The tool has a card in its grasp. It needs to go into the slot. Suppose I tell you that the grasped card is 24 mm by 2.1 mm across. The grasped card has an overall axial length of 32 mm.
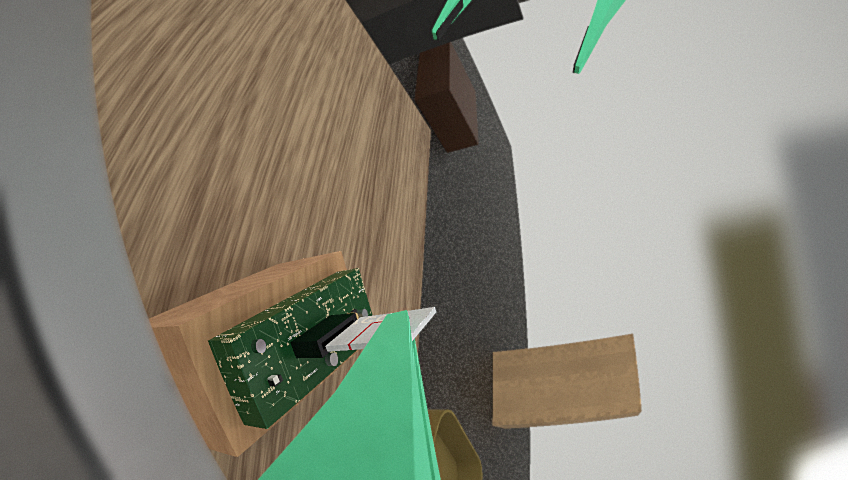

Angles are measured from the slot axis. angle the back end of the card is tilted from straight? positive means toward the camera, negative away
+2°
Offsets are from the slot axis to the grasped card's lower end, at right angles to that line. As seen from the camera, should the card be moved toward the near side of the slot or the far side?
far
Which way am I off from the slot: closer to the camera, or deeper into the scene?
Closer to the camera.
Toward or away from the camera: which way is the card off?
Toward the camera
